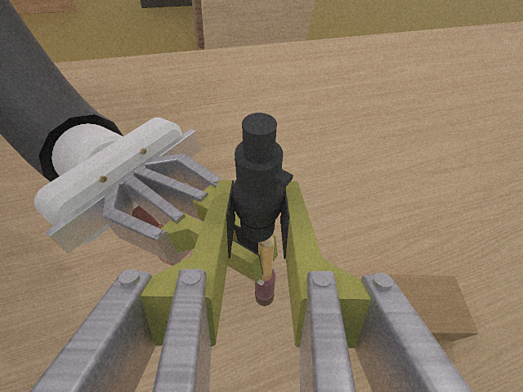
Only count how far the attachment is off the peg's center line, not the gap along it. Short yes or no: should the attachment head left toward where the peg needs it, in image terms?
No

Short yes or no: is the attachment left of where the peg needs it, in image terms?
Yes
